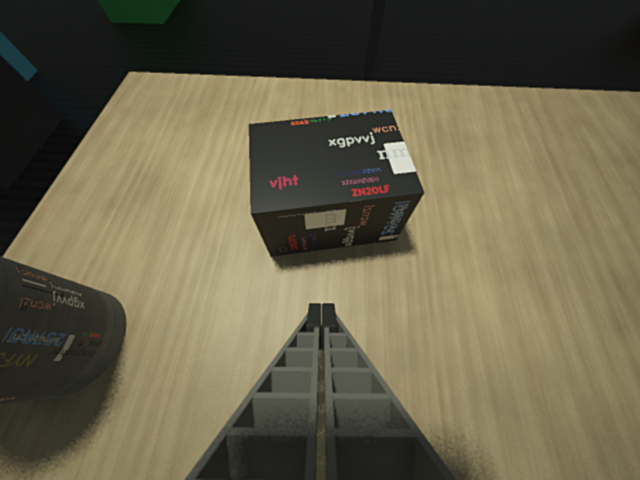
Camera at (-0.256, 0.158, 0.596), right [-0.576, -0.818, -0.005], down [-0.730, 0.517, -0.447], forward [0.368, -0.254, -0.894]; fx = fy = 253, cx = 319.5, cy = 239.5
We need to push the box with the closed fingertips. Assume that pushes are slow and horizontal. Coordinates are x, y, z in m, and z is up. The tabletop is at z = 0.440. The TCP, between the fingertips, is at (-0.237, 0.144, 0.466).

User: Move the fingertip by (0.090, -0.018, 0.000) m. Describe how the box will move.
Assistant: It slides, and turns clockwise by about 40° (seen from above).

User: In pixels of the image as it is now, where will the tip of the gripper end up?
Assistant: (264, 181)

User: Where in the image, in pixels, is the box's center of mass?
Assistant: (328, 186)

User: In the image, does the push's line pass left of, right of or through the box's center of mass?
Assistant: Left of it

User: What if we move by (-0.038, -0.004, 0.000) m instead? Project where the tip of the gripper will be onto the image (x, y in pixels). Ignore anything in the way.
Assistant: (376, 379)

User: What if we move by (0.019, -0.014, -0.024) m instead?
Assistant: (321, 282)

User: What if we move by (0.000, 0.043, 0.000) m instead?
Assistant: (245, 368)

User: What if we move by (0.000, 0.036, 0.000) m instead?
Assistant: (258, 359)

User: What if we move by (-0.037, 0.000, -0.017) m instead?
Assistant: (364, 379)

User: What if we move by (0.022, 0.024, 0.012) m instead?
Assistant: (252, 300)

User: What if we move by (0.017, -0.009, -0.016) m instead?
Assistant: (318, 286)
